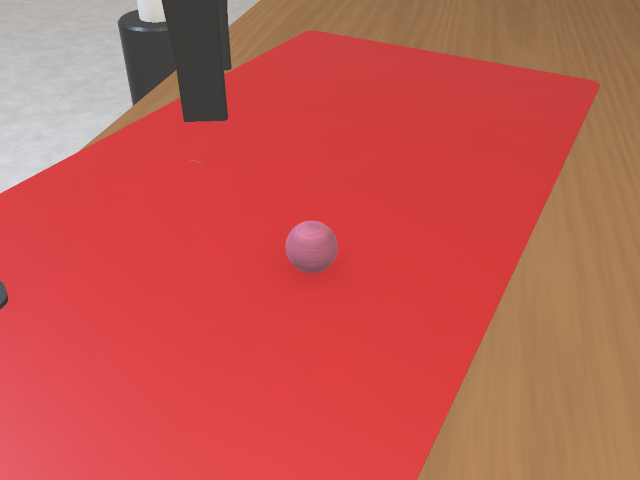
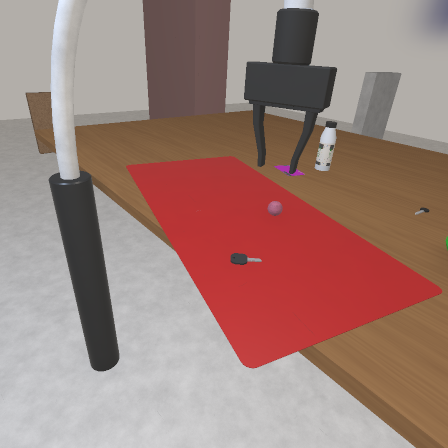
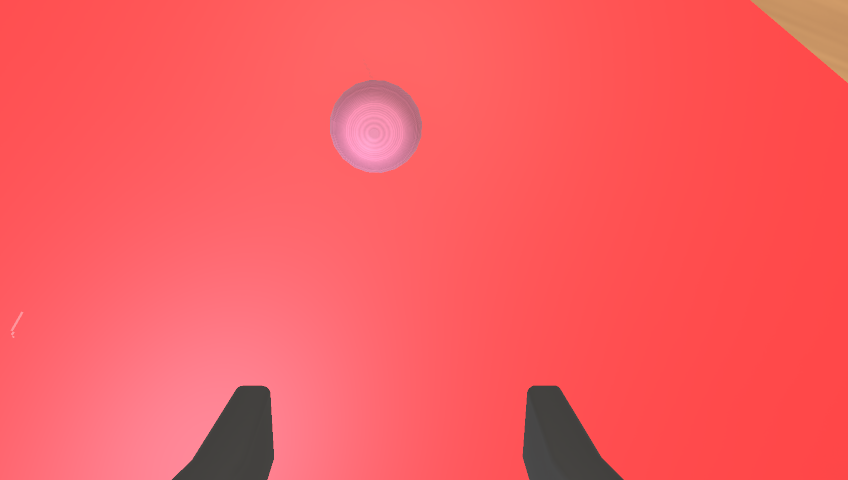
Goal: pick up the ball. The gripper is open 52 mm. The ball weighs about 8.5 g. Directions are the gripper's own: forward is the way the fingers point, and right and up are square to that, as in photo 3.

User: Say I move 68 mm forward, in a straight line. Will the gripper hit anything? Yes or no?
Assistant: No

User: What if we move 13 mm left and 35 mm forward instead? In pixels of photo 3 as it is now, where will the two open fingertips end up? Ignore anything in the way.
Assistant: (247, 349) and (452, 349)

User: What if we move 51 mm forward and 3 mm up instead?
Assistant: (306, 313) and (493, 313)

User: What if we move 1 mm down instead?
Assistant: (272, 428) and (524, 427)

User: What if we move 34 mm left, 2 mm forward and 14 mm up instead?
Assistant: (100, 360) and (361, 360)
